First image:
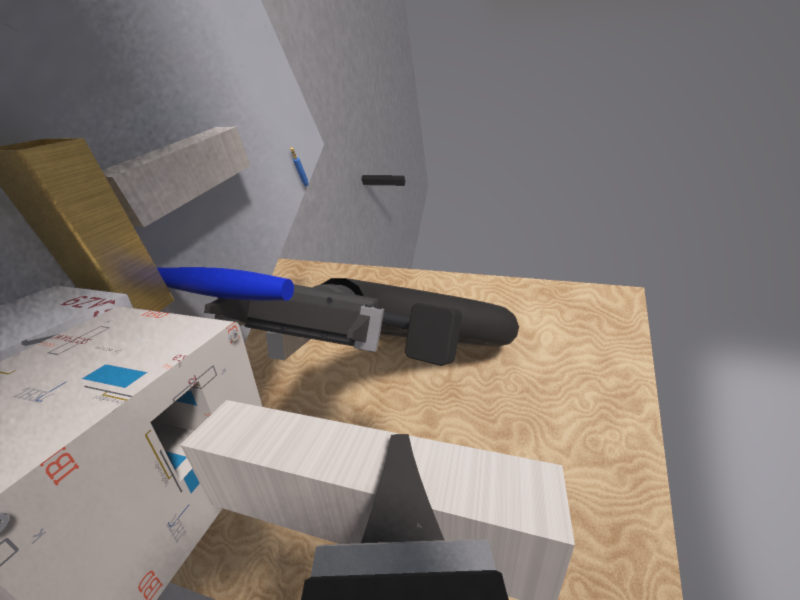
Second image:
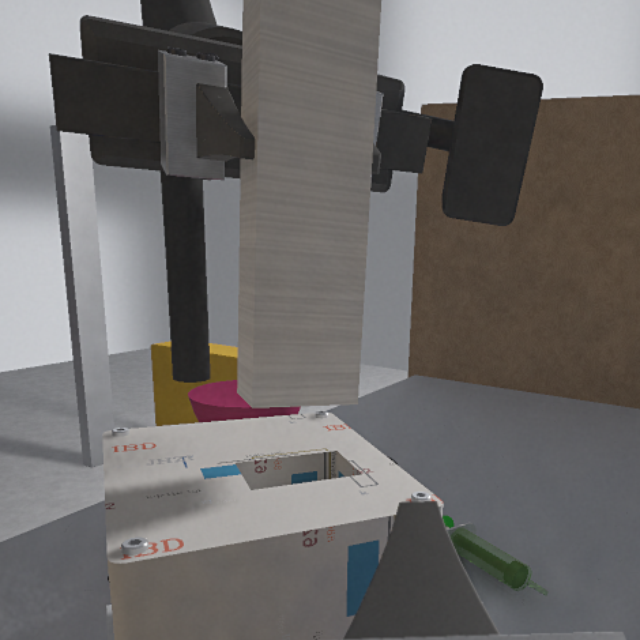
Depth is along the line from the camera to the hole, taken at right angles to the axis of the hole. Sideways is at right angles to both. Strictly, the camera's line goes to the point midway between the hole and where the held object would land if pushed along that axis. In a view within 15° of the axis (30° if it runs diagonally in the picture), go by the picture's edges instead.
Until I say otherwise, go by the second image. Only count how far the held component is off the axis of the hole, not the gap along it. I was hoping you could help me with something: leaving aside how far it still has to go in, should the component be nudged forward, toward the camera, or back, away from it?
forward
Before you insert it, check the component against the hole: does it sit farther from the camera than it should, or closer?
Farther
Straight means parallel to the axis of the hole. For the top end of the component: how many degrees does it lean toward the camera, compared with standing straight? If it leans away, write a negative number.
-2°
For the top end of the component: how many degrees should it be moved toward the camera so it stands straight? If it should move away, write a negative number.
+2°
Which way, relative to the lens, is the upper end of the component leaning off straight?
Away from the lens
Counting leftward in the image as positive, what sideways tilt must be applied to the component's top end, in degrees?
2°
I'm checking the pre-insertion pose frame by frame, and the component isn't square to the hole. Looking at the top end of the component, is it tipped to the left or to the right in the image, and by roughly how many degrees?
To the right, about 2°
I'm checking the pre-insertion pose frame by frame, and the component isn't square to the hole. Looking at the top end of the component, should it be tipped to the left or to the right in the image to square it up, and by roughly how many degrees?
To the left, about 2°
